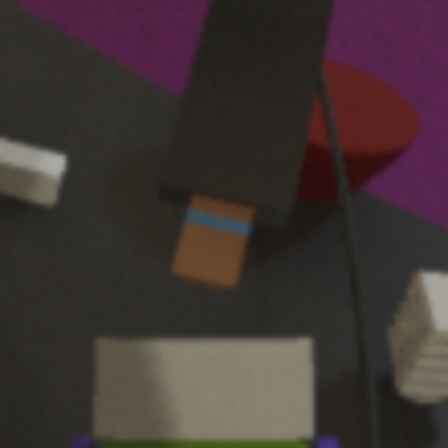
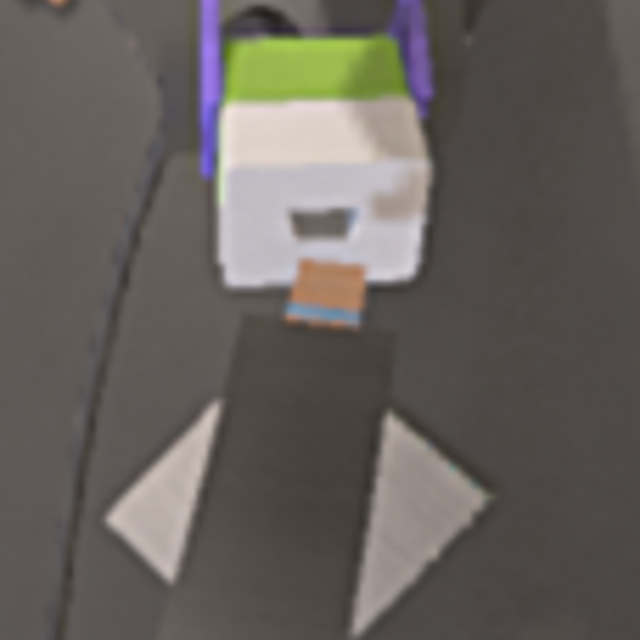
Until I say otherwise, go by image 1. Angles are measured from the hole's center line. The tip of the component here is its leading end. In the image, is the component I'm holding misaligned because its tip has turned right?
No

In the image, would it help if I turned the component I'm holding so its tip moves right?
Yes

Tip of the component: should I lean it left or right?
Right.

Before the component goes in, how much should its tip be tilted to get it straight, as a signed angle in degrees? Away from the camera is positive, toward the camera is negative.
+6°
